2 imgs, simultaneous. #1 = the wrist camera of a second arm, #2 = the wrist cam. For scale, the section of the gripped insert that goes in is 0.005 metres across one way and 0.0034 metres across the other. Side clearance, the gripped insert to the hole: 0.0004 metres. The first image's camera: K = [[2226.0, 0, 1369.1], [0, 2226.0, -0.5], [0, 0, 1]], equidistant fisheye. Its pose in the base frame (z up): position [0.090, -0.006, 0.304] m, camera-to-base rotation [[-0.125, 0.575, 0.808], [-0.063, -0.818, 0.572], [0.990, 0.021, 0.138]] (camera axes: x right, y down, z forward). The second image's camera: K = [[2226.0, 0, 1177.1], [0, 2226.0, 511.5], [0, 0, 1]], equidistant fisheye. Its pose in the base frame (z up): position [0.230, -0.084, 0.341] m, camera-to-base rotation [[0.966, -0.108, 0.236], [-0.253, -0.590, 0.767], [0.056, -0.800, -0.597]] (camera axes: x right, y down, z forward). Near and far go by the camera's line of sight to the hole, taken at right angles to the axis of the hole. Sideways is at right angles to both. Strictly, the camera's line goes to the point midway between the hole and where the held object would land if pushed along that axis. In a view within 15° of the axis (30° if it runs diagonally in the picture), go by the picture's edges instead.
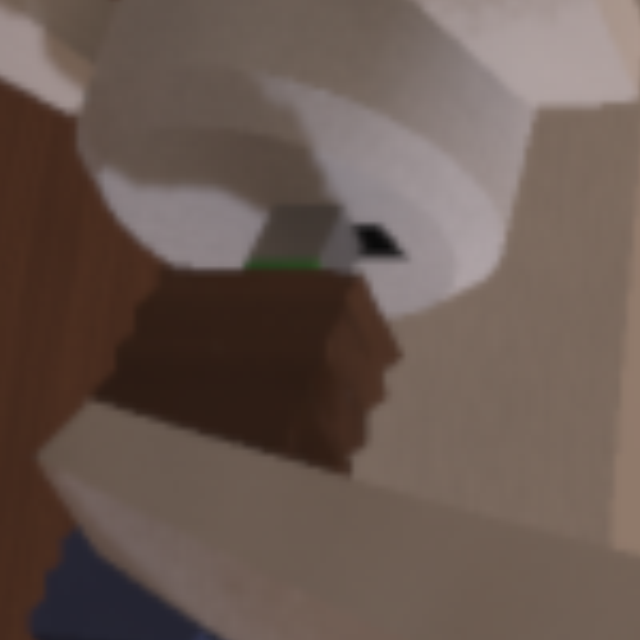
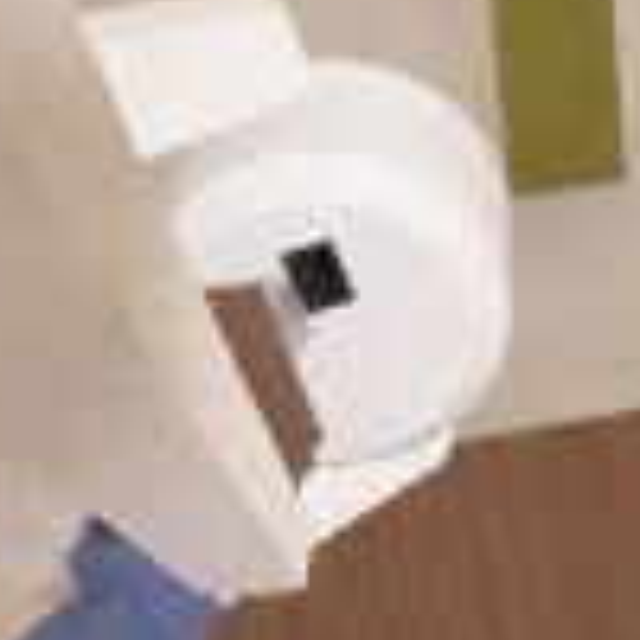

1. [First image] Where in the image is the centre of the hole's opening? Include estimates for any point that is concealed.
(356, 242)
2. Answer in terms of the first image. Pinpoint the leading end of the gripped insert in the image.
(318, 224)
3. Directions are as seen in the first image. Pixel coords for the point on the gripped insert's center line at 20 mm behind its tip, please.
(200, 483)
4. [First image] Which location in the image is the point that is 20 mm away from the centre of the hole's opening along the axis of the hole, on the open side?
(283, 547)
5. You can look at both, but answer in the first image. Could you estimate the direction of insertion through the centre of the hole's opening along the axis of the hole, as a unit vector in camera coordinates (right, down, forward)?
[0.01, -0.81, 0.58]
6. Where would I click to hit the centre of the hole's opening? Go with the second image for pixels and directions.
(317, 277)
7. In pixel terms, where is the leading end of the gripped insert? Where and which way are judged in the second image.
(281, 304)
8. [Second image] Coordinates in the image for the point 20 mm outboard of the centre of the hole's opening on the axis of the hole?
(301, 451)
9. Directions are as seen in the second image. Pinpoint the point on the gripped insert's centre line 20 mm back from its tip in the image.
(189, 492)
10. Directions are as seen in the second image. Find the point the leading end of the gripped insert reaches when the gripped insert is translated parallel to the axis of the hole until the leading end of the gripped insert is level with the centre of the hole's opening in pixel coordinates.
(282, 299)
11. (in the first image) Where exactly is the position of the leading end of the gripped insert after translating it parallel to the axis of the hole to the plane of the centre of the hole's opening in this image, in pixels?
(320, 216)
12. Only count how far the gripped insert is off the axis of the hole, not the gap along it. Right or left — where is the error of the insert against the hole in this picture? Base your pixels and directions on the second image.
Left
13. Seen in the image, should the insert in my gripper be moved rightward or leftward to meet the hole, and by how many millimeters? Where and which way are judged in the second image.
Rightward, 2.4 mm
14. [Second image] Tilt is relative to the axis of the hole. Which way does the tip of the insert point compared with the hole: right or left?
Right
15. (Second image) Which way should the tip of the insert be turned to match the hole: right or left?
Left
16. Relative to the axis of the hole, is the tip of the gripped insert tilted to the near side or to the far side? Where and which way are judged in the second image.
Near side
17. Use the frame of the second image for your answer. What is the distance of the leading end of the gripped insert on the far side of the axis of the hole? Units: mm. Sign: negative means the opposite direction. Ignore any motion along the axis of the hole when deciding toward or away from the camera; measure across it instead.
2.2
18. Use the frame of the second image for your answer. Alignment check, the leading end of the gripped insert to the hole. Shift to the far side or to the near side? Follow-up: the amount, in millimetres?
2.2 mm to the near side
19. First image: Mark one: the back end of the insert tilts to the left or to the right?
left
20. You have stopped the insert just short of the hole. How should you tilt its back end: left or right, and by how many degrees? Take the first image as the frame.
Right, 8.0°
